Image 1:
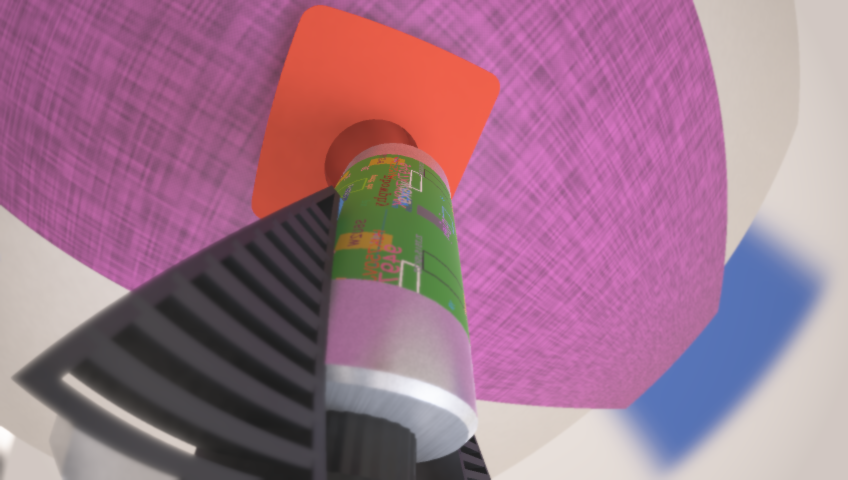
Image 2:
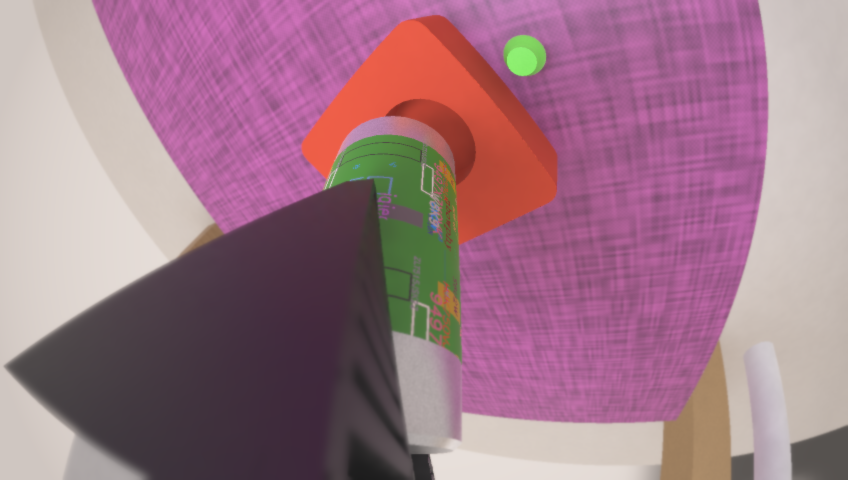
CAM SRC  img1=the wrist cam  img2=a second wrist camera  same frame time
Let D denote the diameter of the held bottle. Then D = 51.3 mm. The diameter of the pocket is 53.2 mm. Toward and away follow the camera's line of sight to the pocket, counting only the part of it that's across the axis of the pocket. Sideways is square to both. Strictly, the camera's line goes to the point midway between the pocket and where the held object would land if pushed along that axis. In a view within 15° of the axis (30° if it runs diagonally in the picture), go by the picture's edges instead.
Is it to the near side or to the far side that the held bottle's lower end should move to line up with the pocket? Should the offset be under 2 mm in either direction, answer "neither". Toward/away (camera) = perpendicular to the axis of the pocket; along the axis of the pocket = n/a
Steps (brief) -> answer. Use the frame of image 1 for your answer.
Image 1: leading end at [394, 194], pocket at [373, 167]
Image 2: leading end at [396, 165], pocket at [425, 147]
Let g be the gap along the axis, d the offset away from image 1's camera, and s the offset to the right in image 1
s ≈ 2.6 mm
In image 1 it looks 15.7 mm out along the axis: 0.37 g + 0.93 d - 0.02 s = 15.7
In image 2 it looks 14.3 mm out along the axis: 0.55 g - 0.68 d + 0.49 s = 14.3
Solving: g = 29.9 mm, d = 5.0 mm
=> near side
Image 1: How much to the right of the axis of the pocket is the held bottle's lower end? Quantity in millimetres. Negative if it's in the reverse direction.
2.6
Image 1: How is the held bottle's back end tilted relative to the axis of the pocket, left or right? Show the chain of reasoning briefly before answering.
Leading end at [394, 194]
50 mm back along its center line: [382, 261]
If it were straight, that would be at [429, 253]
The difference has a component of 44.8 px left
At about 2.96 px/mm, that's 44.8 / 2.96 = 15.1 mm
Its back end leans asin(15.1 / 50) = 18° that way, so its leading end points right
=> left
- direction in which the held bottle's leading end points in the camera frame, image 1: [0.01, -0.57, 0.82]
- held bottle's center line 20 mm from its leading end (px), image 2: [390, 195]
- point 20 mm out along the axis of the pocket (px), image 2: [410, 165]
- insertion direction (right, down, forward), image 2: [0.34, -0.65, 0.68]
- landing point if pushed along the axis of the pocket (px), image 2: [420, 137]
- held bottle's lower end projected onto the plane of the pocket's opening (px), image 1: [381, 172]
